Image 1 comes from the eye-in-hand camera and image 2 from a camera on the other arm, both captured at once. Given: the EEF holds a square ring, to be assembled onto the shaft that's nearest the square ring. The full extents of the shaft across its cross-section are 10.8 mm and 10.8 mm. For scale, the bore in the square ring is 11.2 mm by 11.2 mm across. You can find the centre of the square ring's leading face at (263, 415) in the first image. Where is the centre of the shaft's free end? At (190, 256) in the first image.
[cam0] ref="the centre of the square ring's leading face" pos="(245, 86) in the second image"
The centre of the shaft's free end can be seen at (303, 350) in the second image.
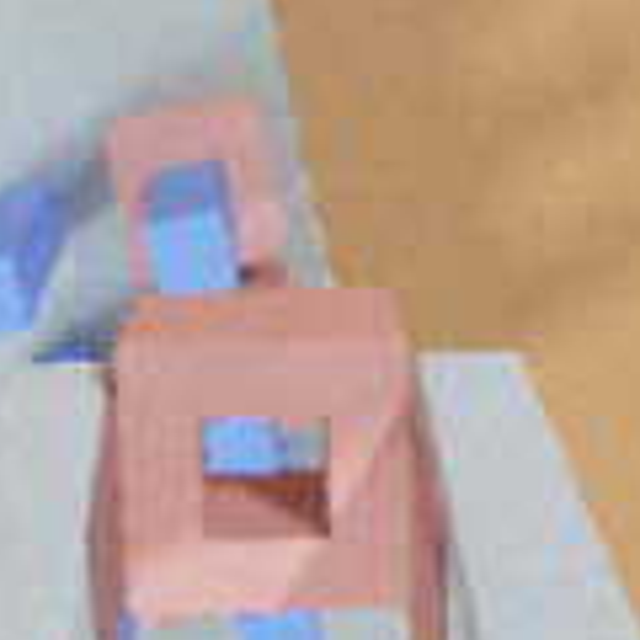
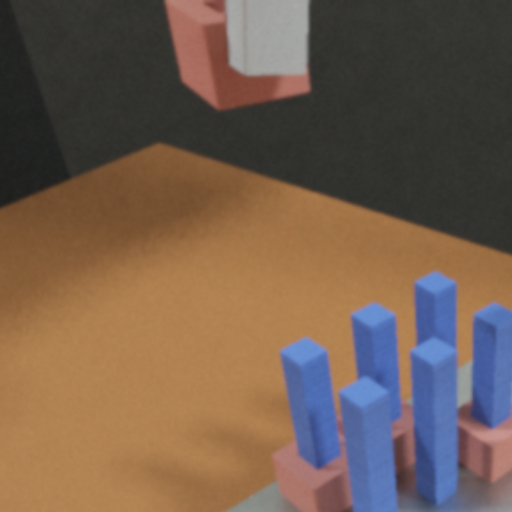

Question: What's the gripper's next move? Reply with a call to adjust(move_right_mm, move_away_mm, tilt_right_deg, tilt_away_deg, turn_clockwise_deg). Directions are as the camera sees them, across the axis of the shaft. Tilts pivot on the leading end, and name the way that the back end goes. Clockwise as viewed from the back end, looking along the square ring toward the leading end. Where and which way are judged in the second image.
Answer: adjust(3.8, -7.8, 0, 0, -11)
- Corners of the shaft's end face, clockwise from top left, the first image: (142, 227), (220, 210), (237, 286), (160, 302)
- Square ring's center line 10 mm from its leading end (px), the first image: (264, 448)
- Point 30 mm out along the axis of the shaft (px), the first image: (185, 308)
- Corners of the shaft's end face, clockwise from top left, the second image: (279, 350), (306, 337), (327, 350), (300, 365)
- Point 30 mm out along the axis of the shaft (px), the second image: (290, 267)
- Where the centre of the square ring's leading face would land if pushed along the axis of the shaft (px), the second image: (289, 338)
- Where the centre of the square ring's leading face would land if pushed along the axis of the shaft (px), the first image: (253, 249)
